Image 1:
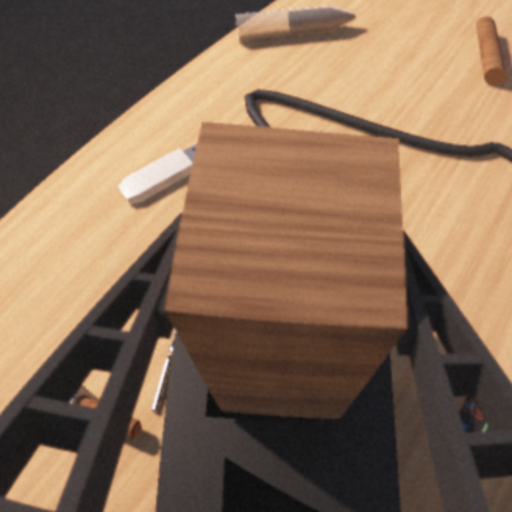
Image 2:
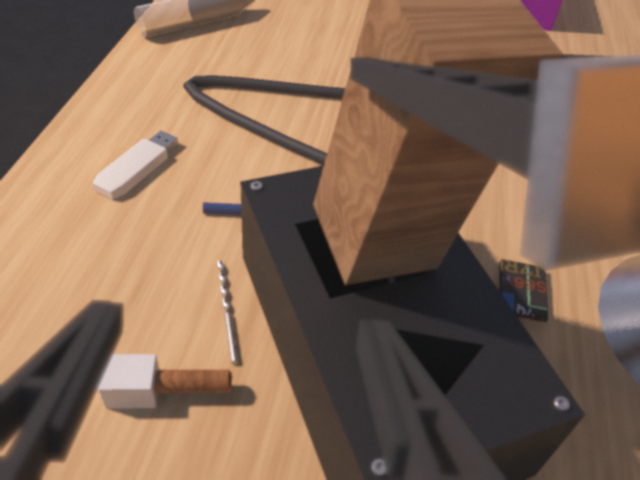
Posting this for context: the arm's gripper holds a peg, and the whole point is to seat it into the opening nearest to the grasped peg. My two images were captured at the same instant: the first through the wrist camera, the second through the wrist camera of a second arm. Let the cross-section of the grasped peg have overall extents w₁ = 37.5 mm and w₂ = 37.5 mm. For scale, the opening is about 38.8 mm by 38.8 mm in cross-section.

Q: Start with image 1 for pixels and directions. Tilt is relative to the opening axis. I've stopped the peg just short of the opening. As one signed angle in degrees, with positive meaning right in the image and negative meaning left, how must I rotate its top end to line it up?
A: -3°

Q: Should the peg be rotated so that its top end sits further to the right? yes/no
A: no

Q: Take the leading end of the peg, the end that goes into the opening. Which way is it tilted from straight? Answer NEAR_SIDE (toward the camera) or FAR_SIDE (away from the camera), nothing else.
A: FAR_SIDE

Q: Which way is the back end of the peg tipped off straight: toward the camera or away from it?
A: The back end is tipped toward the camera.
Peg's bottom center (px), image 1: [283, 360]
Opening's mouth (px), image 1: [266, 365]
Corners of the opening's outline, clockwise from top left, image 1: [215, 313], [324, 316], [324, 421], [205, 417]
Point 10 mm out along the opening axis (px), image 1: [263, 354]
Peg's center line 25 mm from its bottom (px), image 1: [284, 339]
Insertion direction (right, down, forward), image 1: [-0.06, 0.68, 0.73]
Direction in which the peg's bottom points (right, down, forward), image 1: [-0.14, 0.58, 0.80]
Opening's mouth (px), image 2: [358, 248]
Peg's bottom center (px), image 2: [374, 235]
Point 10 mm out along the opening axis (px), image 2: [361, 230]
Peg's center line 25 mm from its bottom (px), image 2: [392, 192]
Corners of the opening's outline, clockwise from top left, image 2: [294, 223], [383, 204], [426, 274], [329, 299]
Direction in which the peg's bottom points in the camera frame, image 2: [-0.18, 0.60, 0.78]
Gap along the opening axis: 5 mm
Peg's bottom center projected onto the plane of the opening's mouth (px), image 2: [372, 244]
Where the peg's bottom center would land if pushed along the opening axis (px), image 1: [284, 366]

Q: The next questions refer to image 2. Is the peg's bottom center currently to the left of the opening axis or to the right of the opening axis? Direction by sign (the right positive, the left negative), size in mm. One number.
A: 5

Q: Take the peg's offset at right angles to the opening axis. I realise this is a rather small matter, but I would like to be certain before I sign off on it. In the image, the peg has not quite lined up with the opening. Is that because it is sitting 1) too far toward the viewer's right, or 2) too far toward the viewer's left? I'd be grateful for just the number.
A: 1

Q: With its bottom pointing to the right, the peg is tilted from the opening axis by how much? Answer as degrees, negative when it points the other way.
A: -7

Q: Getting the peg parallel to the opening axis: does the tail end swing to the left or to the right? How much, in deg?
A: 7° left

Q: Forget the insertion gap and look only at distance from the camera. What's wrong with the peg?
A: Too far from the camera.
